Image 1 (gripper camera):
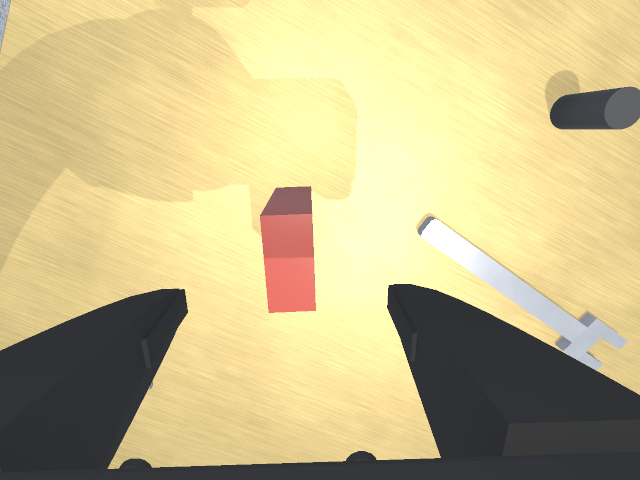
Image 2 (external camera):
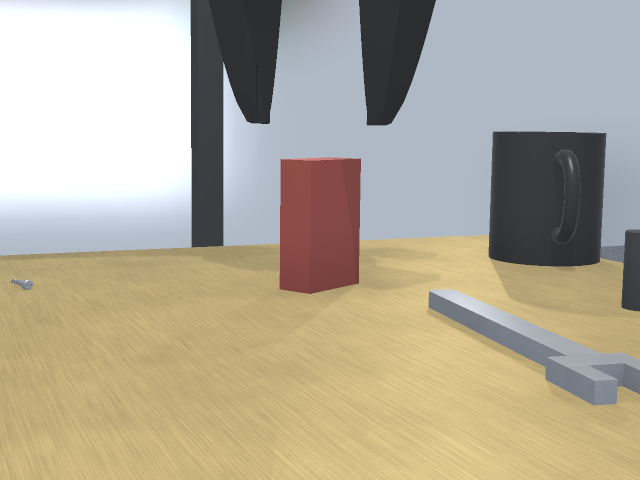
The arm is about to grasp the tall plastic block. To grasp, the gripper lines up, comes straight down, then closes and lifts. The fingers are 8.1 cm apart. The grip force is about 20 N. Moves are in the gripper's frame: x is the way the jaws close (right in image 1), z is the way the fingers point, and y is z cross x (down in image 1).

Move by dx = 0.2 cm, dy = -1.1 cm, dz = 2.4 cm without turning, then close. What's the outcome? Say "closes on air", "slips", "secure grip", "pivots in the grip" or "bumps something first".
secure grip

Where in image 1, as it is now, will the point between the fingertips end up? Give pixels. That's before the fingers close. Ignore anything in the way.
[294, 253]

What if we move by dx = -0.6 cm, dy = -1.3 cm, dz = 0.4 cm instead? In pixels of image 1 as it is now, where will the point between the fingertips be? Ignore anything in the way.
[273, 266]
